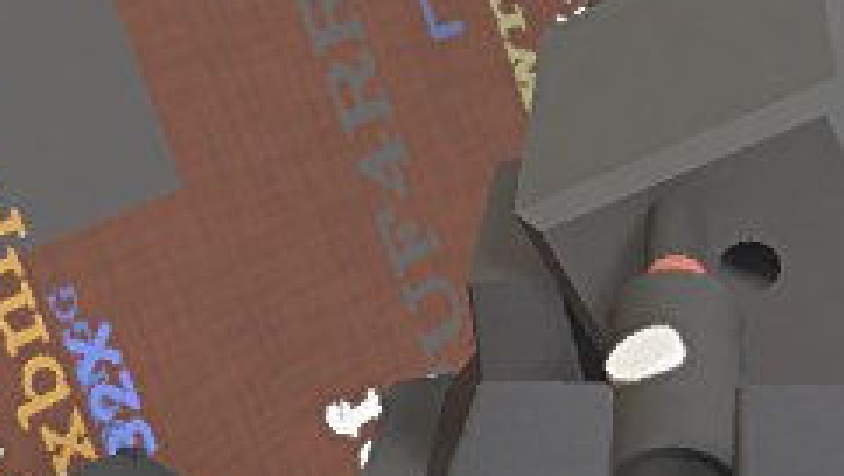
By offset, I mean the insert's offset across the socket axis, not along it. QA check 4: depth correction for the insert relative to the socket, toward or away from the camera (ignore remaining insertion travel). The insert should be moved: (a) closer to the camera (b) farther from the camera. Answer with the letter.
b
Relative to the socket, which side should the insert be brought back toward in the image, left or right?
Right
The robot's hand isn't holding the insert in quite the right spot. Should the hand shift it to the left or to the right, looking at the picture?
It should shift it to the right.
